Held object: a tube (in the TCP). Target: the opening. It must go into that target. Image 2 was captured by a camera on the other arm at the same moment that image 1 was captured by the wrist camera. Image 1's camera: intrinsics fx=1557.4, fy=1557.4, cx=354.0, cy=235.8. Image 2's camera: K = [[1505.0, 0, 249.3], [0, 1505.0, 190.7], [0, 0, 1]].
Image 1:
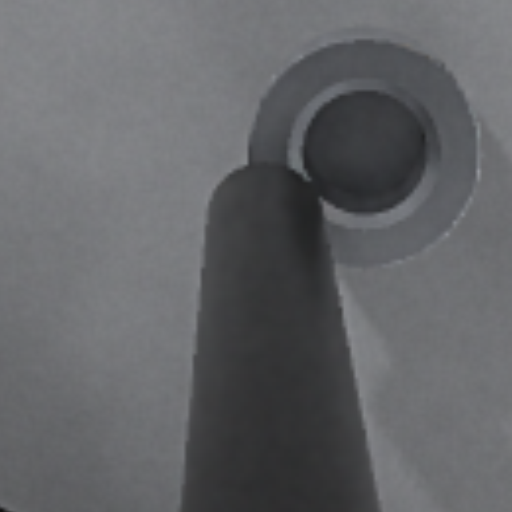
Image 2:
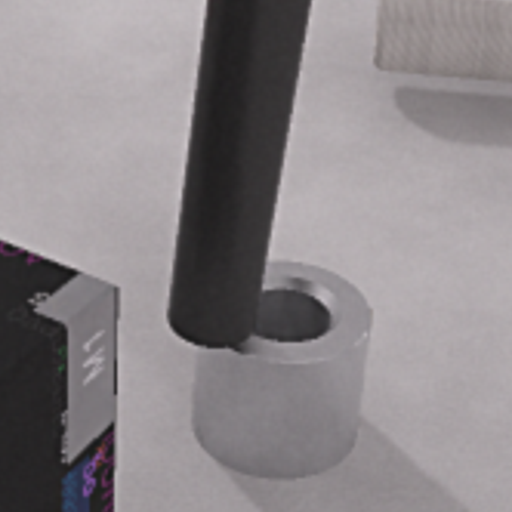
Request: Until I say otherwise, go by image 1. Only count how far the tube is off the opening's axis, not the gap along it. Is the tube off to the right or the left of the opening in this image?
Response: The left
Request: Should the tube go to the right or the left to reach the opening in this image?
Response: The right
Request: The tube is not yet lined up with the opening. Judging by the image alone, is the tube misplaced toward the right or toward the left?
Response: Toward the left
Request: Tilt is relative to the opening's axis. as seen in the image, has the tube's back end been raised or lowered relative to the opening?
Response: it's been lowered.
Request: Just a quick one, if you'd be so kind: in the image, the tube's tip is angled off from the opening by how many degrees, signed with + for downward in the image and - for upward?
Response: -5°
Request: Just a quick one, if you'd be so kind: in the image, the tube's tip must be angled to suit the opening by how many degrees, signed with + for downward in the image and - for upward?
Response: +5°
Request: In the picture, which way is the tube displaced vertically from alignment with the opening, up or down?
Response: Down
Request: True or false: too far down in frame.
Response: True
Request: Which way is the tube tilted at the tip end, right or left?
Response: Left
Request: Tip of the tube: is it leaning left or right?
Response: Left.
